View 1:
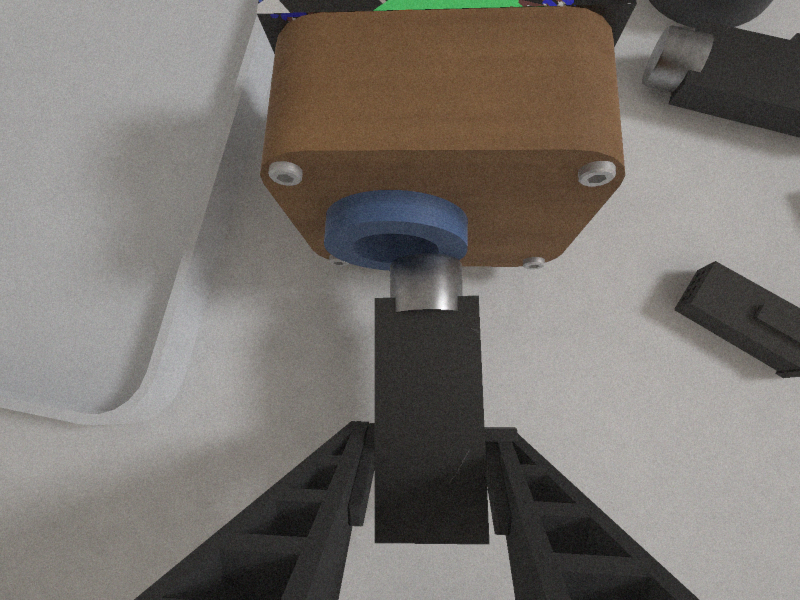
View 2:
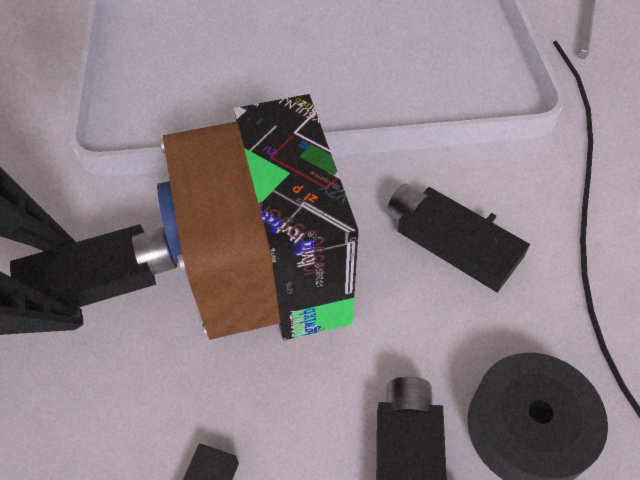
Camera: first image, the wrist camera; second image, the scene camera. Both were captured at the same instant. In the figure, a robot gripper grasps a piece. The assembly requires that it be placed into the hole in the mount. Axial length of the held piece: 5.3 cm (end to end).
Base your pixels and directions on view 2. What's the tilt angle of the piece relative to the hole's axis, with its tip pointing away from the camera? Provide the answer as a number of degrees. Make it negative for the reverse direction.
-1
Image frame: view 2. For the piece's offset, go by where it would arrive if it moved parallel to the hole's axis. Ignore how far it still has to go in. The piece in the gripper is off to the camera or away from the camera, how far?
Away from the camera, 1.1 mm.
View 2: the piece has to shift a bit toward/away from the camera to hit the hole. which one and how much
toward, 1.1 mm
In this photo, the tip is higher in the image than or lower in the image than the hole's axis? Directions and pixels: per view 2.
lower
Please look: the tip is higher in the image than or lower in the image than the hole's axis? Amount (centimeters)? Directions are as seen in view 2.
lower, 0.83 cm
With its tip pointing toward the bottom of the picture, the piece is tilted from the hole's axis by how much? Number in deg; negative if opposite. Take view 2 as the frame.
-4
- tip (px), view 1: (425, 263)
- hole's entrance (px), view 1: (395, 249)
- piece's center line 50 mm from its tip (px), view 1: (431, 516)
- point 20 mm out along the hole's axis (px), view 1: (391, 349)
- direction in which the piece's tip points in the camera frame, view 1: [-0.01, -0.98, 0.18]
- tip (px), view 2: (170, 247)
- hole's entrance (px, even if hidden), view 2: (167, 223)
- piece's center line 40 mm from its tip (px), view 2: (56, 280)
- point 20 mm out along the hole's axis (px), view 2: (108, 236)
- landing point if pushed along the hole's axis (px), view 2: (172, 247)
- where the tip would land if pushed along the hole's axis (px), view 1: (425, 259)
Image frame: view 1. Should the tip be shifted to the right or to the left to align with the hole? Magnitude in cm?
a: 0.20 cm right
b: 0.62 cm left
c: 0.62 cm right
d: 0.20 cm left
b
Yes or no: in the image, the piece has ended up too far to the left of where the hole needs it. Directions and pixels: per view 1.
No
